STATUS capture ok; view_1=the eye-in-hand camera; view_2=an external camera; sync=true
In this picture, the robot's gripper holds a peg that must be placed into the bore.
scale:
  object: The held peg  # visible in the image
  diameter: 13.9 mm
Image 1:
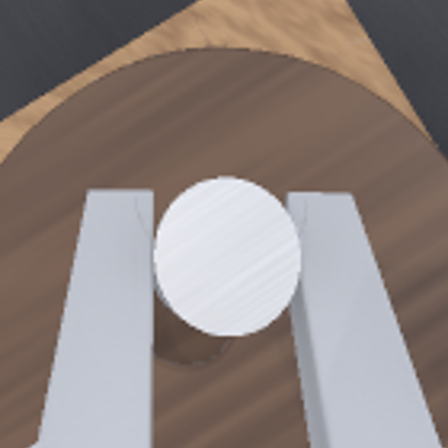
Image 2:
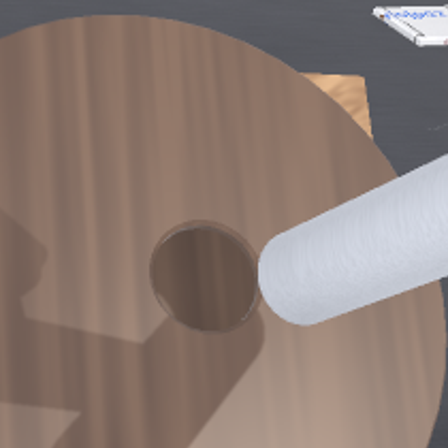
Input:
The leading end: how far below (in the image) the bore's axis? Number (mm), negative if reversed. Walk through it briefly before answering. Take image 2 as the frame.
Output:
Leading end at [299, 277], bore at [207, 276]
Gap along the axis ≈ 17.7 mm
Pushed straight in, it lands at [258, 313]
Its miss has a component of 32.6 px down in the image
Scale that way ≈ 6.16 px/mm
Offset = 32.6 / 6.16 = 5.3 mm
Answer: 5.3

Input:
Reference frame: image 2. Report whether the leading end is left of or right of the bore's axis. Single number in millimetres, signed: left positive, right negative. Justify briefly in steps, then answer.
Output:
Leading end at [299, 277], bore at [207, 276]
Gap along the axis ≈ 17.7 mm
Pushed straight in, it lands at [258, 313]
Its miss has a component of 51.2 px right
Scale that way ≈ 6.17 px/mm
Offset = 51.2 / 6.17 = 8.3 mm
Answer: -8.3

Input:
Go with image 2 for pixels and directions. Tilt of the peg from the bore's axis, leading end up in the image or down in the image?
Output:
Up

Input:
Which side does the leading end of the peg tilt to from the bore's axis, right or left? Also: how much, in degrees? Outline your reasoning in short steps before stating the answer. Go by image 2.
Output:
Leading end at [299, 277]
30 mm back along its center line: [418, 228]
If it were straight, that would be at [384, 204]
The difference has a component of 34.8 px right
At about 7.27 px/mm, that's 34.8 / 7.27 = 4.8 mm
Its rear end leans asin(4.8 / 30) = 9° that way, so its leading end points left
Answer: Left, 9 deg
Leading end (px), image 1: [195, 268]
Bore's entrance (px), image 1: [185, 311]
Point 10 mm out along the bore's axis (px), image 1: [187, 325]
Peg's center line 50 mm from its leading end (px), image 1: [211, 261]
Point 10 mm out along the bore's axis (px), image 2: [227, 255]
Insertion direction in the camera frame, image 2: [-0.28, 0.35, 0.89]
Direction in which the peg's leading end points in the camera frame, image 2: [-0.43, 0.25, 0.87]
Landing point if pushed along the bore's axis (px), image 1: [191, 249]
